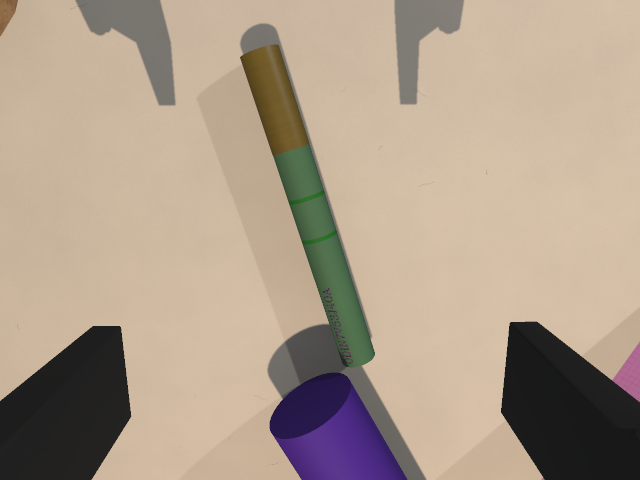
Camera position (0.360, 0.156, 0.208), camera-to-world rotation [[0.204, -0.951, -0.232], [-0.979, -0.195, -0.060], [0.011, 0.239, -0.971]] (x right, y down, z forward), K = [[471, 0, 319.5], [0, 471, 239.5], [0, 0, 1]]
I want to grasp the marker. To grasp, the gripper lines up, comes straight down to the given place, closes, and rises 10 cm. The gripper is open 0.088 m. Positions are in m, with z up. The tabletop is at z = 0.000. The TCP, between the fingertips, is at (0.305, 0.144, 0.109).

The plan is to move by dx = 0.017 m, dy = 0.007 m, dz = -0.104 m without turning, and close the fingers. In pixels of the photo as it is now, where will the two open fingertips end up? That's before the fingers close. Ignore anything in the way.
(205, 213) and (407, 211)

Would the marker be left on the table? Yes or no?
No

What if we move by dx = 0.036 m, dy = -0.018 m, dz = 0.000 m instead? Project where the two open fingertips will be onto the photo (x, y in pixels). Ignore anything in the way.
(228, 238) and (634, 235)

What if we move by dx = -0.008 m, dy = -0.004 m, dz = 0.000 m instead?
(139, 406) and (510, 402)

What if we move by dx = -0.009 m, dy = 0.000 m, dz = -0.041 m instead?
(172, 333) and (447, 330)

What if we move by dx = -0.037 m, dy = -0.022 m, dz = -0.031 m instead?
(222, 438) and (499, 434)

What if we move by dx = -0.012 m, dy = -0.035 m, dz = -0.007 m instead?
(267, 425) and (609, 421)
